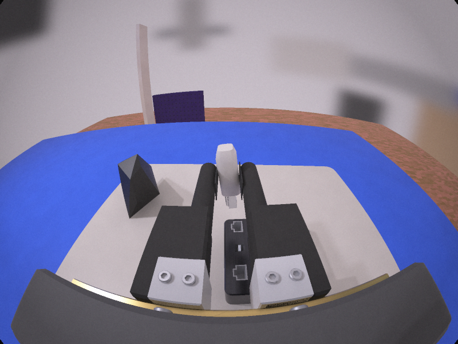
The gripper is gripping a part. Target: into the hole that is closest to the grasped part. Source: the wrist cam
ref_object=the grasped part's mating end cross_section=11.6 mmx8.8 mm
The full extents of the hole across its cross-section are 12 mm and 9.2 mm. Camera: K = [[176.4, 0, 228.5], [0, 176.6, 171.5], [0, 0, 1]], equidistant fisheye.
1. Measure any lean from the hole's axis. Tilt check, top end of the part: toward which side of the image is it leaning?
Left
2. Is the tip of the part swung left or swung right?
It's swung right.
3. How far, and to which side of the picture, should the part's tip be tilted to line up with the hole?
5.9° to the left
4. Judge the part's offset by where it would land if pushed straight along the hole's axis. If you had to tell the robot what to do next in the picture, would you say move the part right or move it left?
I'd say move it right.
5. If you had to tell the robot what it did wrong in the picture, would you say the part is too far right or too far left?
I'd say it's too far left.
